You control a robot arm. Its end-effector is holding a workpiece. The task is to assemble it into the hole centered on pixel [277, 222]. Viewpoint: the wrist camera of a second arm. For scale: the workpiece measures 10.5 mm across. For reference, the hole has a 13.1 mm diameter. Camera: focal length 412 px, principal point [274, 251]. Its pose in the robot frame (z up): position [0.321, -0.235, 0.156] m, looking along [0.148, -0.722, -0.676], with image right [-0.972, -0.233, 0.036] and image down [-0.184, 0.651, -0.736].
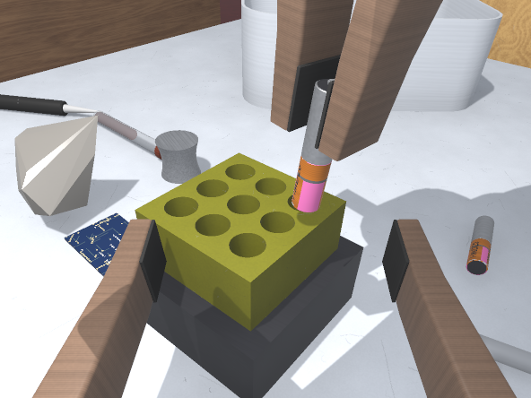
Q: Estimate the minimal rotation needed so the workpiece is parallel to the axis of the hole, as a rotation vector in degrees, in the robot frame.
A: [1, 6, 0]
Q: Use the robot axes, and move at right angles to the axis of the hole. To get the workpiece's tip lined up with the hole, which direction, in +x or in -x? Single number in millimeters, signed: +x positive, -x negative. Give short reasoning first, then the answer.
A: Move right ≈ -9.9 mm, along [-0.99, -0.16, 0.00]
Move away from the camera ≈ -2.5 mm, along [0.16, -0.99, 0.00]
x: -9.9 × -0.99 + -2.5 × 0.16 = 9.4 mm
So: 9.4
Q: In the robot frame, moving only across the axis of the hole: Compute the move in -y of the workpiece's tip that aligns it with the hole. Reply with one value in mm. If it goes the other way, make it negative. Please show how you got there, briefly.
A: Move right ≈ -9.9 mm, along [-0.99, -0.16, 0.00]
Move away from the camera ≈ -2.5 mm, along [0.16, -0.99, 0.00]
y: -9.9 × -0.16 + -2.5 × -0.99 = 4.1 mm
So: -4.1
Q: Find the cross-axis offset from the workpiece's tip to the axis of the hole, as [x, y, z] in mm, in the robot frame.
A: [9.3, 4.0, 0.0]
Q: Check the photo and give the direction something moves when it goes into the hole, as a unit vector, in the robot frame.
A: [0.00, 0.00, -1.00]
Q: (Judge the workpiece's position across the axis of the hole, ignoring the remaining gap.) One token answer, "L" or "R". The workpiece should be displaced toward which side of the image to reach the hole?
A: L
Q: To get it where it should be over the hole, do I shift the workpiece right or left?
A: left
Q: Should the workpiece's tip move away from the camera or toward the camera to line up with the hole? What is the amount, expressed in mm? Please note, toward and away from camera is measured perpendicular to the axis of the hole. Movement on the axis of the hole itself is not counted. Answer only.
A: 2.5 mm toward
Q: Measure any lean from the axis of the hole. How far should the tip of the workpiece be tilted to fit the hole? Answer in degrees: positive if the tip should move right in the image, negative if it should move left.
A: +5°
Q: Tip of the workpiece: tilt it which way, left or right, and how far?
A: 5° to the right
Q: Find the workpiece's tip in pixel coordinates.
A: [305, 204]
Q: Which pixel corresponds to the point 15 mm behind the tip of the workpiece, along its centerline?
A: [313, 169]
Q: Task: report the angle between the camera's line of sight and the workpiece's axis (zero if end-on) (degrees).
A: 53
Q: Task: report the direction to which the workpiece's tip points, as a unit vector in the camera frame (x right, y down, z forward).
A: [-0.13, 0.70, 0.70]
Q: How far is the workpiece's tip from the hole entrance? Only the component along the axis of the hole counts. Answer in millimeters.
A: 7.4 mm
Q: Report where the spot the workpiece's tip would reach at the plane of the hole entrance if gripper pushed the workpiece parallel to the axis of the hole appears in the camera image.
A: [304, 219]
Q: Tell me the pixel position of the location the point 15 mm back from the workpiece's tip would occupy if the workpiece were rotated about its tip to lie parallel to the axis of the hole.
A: [309, 168]
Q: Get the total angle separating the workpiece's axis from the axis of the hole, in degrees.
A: 6
